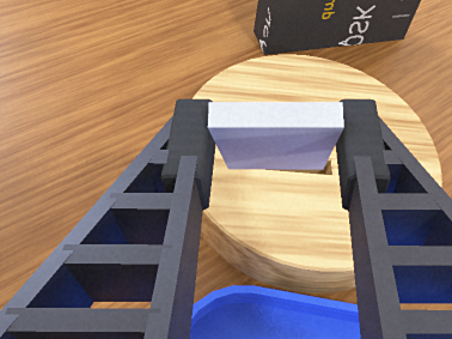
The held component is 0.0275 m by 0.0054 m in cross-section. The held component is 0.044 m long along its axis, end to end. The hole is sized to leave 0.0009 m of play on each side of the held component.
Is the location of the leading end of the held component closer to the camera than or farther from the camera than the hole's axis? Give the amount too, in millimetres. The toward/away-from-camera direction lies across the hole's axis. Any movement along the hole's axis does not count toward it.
Closer, 31.5 mm
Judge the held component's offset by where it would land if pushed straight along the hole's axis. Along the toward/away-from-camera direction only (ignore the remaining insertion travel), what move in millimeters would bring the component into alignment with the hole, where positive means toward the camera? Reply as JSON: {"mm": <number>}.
{"mm": -31.5}
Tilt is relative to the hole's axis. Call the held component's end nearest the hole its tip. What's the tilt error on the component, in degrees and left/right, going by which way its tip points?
2° right
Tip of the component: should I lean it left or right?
Left.
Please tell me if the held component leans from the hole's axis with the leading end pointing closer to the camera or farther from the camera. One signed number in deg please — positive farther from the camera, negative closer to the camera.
26
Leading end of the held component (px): (275, 160)
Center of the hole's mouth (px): (296, 163)
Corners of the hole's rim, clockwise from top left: (260, 153), (331, 159), (332, 174), (260, 168)
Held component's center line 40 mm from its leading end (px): (275, 120)
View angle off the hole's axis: 38°
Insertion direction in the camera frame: [-0.15, 0.67, 0.72]
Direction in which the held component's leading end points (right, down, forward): [0.01, 0.32, 0.95]
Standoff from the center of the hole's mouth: 39.6 mm
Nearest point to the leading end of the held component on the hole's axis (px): (318, 95)
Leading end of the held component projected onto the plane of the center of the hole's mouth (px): (258, 226)
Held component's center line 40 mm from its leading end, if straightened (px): (302, 58)
